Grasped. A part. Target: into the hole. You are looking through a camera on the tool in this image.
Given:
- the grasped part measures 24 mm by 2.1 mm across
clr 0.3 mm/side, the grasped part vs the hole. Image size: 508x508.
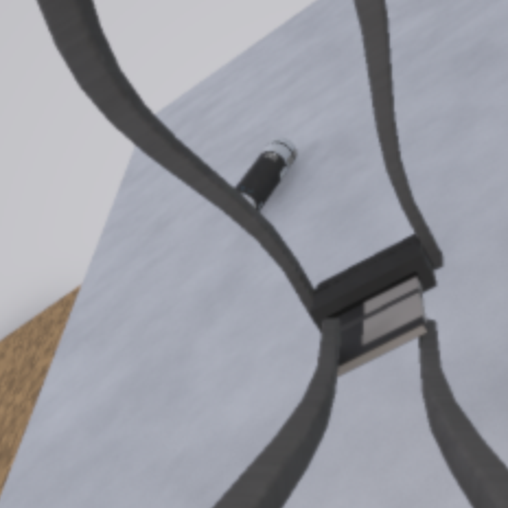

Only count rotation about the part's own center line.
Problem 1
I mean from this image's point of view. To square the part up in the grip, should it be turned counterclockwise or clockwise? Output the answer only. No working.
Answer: clockwise
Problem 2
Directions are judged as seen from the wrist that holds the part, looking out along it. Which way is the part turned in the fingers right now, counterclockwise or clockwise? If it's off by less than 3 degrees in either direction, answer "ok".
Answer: counterclockwise
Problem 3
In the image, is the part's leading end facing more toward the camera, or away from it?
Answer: away
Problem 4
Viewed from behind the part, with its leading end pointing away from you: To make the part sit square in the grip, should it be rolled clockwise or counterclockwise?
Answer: clockwise
